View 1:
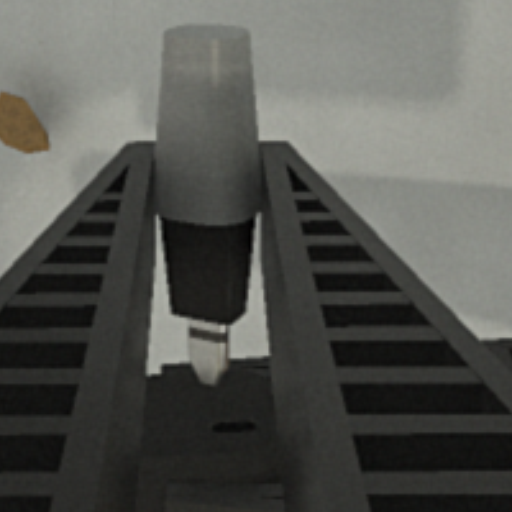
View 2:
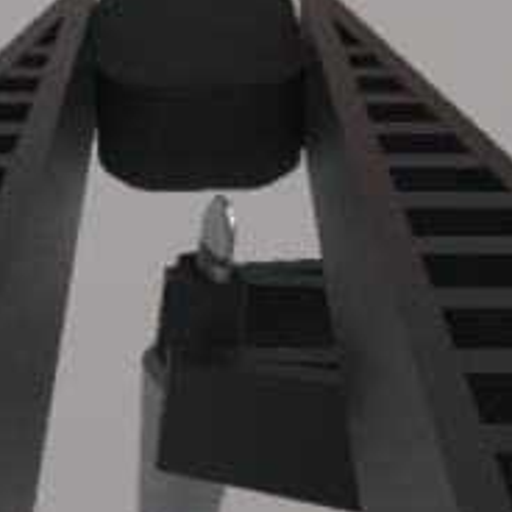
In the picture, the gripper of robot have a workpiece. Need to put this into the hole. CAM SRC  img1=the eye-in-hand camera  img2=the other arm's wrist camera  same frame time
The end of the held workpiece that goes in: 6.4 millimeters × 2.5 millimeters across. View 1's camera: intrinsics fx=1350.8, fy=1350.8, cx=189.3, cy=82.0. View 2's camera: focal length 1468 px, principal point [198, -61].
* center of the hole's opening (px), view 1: [233, 425]
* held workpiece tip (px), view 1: [208, 382]
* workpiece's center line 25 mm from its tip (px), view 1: [207, 218]
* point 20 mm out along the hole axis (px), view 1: [225, 305]
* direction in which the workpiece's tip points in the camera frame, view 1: [0.01, 0.97, 0.23]
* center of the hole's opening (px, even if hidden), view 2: [232, 167]
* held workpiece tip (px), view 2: [222, 199]
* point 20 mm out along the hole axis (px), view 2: [230, 294]
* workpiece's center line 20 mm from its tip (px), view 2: [204, 327]
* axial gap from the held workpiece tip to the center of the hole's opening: 7 mm
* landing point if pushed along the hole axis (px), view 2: [223, 154]
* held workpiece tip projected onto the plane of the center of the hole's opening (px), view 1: [212, 422]
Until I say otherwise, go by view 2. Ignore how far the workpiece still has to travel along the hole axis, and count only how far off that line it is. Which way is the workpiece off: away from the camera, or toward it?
away
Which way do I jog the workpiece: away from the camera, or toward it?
toward
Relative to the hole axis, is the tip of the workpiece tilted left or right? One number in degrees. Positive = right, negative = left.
7
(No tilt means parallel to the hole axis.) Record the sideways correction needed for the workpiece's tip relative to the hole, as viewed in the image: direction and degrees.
Left, 7°
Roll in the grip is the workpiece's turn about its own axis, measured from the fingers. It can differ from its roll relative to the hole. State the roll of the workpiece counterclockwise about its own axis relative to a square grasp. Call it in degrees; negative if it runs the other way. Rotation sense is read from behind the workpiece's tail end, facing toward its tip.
-27
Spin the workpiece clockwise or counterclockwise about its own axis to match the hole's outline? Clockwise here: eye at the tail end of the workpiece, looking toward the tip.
counterclockwise
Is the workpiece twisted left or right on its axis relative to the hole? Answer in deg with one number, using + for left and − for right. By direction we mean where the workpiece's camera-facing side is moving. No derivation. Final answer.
-27
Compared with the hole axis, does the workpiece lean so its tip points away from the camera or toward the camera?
away
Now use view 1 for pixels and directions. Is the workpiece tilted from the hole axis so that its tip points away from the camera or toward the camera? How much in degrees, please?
toward, 7 degrees
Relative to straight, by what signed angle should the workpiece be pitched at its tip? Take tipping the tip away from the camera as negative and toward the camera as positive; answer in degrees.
-7°
